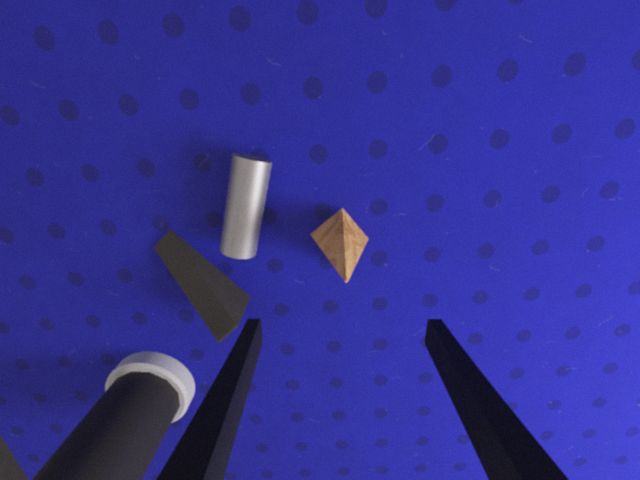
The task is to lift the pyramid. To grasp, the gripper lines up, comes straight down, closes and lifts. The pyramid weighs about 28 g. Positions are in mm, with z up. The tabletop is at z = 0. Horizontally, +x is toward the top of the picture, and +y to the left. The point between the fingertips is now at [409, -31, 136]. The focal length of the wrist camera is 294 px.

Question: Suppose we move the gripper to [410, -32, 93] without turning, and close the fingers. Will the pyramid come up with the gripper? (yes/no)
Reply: no

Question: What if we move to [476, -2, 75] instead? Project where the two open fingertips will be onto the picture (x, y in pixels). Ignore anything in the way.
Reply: [227, 176] and [359, 175]

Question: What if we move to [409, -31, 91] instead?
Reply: [275, 285] and [403, 286]

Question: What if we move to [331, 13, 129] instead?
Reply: [202, 427] and [335, 428]
